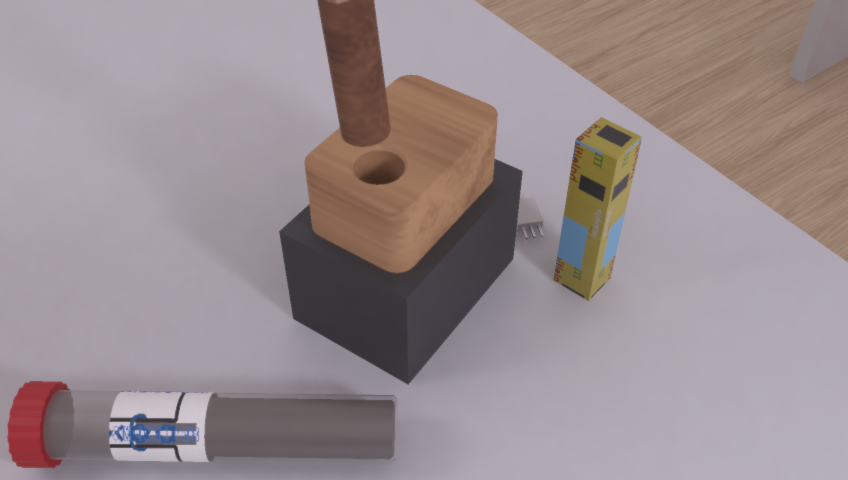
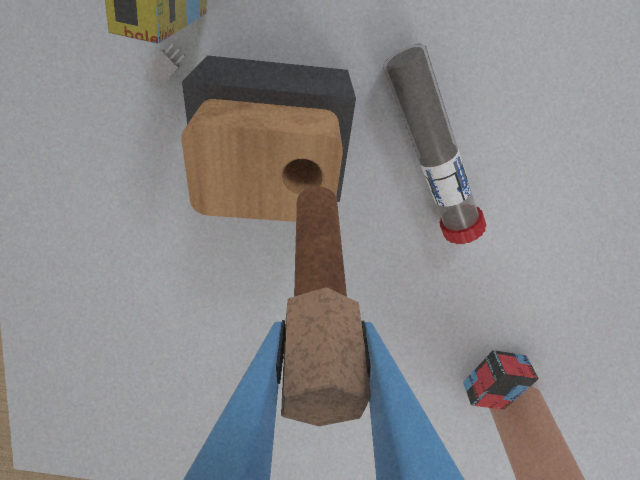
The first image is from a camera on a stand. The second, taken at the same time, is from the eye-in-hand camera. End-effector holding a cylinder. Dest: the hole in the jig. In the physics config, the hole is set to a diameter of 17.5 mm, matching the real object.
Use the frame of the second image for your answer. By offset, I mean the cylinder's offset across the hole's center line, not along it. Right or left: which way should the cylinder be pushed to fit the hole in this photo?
It should be pushed to the left.
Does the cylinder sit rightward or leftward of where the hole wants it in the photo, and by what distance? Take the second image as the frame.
Rightward, 6.1 mm
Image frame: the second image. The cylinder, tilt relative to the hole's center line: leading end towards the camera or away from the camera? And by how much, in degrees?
5° towards
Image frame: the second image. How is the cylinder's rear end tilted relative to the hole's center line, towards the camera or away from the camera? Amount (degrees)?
5° away
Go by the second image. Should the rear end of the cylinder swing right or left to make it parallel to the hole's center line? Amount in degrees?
1° left
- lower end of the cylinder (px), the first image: (365, 131)
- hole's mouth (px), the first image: (378, 165)
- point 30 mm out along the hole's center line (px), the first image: (375, 92)
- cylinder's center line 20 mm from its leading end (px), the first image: (357, 78)
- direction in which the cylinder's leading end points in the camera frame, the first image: [0.08, 0.71, 0.70]
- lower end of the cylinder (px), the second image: (317, 202)
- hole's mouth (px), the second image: (302, 178)
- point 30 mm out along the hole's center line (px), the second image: (300, 218)
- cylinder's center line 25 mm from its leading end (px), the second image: (318, 247)
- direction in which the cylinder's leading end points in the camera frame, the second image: [-0.03, -0.68, 0.73]
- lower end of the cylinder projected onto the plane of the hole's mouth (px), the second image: (316, 179)
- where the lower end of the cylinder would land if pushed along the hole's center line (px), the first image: (368, 175)
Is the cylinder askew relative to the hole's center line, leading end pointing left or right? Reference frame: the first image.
right
